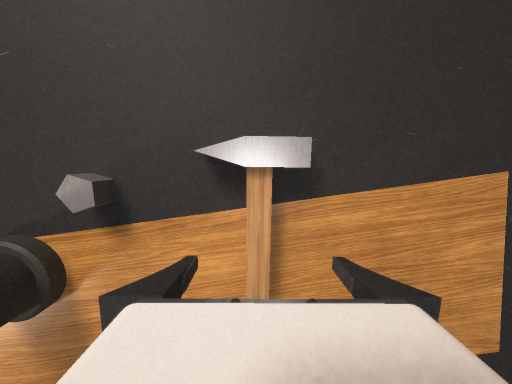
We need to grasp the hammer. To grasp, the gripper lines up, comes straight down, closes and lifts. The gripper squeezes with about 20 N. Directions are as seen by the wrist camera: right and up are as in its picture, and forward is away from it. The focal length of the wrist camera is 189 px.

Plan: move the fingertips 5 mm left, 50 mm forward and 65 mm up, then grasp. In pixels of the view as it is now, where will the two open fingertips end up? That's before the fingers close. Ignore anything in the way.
[208, 178] and [307, 179]

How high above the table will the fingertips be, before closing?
9 mm

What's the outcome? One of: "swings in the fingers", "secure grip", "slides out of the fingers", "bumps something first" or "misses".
secure grip

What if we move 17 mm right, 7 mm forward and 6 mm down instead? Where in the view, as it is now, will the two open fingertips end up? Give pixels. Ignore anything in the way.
[222, 266] and [349, 267]

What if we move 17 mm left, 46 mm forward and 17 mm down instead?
[194, 261] and [296, 262]

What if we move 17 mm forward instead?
[204, 253] and [323, 254]

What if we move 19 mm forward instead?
[204, 253] and [322, 254]

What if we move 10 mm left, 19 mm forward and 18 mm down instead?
[192, 274] and [310, 275]

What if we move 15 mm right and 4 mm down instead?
[217, 266] and [351, 267]

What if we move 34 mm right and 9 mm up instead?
[244, 249] and [378, 250]

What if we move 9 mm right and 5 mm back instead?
[208, 264] and [347, 265]
